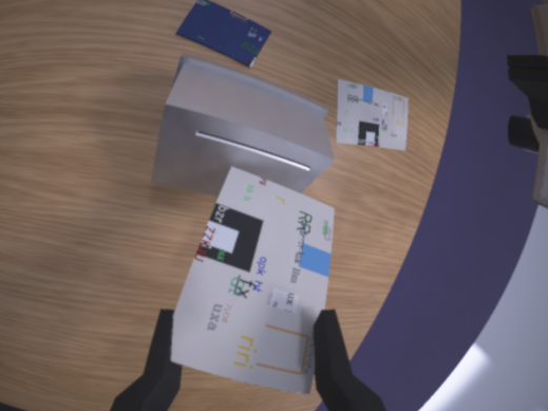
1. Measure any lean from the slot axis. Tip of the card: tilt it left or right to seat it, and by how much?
Left by 12°

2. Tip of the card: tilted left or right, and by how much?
Right by 12°

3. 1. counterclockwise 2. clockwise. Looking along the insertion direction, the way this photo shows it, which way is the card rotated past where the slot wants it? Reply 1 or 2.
1

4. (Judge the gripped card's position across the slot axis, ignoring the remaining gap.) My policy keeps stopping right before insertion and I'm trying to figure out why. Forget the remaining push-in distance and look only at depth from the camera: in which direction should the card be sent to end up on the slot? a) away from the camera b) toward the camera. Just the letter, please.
b

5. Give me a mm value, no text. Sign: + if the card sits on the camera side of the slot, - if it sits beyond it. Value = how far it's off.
-17.9

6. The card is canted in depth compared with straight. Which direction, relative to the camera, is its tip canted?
Away from the camera

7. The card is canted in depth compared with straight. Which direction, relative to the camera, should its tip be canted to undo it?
Toward the camera

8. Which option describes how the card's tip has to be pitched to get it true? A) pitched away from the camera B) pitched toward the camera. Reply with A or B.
B

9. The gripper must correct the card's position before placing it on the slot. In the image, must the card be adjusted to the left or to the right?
To the left

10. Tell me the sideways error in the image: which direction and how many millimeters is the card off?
Right, 11.6 mm

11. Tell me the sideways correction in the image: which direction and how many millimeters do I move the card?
Left, 11.6 mm

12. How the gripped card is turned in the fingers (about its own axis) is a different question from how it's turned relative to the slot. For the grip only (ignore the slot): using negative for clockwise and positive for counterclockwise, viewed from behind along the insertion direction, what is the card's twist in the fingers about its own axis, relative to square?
-16°

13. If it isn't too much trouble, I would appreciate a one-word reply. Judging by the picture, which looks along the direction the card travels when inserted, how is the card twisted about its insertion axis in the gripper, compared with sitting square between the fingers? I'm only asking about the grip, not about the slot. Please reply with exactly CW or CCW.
CW

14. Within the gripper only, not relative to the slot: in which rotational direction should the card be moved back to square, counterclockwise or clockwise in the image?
Counterclockwise
